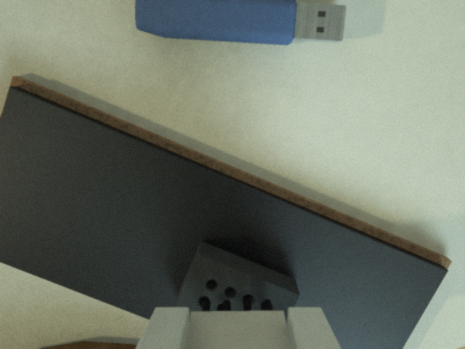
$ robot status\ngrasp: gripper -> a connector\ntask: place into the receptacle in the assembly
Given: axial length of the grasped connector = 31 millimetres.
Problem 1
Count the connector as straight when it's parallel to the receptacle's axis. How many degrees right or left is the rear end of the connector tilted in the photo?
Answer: 2° right.
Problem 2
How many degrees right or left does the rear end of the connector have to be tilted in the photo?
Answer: 2° left.
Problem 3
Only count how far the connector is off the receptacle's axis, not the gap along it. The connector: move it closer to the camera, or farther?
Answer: Closer
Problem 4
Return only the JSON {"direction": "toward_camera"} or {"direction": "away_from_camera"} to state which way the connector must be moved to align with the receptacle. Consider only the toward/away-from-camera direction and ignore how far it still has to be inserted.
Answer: {"direction": "toward_camera"}
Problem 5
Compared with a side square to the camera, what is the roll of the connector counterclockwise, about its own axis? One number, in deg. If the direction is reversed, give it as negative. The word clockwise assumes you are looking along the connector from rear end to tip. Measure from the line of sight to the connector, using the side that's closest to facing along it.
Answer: -1
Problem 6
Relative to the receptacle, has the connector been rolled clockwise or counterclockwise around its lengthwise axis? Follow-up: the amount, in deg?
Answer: 23° counterclockwise
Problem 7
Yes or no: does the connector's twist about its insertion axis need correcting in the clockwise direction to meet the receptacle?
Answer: Yes
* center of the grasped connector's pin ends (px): (236, 311)
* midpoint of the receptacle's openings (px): (235, 304)
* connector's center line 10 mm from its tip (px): (237, 337)
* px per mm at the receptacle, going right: 3.9
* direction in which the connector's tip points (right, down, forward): [-0.02, -0.27, 0.96]
